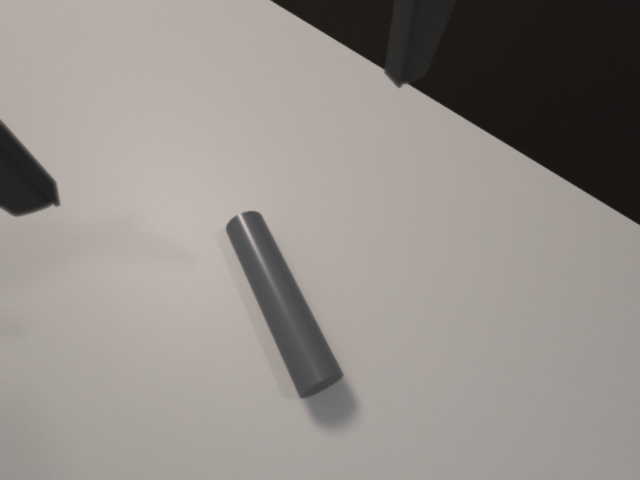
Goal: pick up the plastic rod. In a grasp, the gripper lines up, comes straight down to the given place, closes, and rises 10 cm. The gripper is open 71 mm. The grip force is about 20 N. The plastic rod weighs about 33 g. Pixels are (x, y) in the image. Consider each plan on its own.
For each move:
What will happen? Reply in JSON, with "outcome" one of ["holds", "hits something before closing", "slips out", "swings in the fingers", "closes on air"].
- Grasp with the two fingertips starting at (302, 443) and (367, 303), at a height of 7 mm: {"outcome": "slips out"}
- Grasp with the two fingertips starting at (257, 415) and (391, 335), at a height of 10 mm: {"outcome": "holds"}
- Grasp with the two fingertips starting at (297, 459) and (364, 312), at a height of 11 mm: {"outcome": "slips out"}
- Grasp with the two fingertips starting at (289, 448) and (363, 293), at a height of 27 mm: {"outcome": "closes on air"}
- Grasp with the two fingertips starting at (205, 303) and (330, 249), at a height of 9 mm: {"outcome": "holds"}
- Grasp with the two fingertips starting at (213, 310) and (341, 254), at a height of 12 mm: {"outcome": "holds"}
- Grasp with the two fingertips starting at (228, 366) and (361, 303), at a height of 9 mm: {"outcome": "holds"}
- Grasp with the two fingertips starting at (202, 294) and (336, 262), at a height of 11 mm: {"outcome": "holds"}
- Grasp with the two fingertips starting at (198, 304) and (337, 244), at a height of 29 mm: {"outcome": "closes on air"}
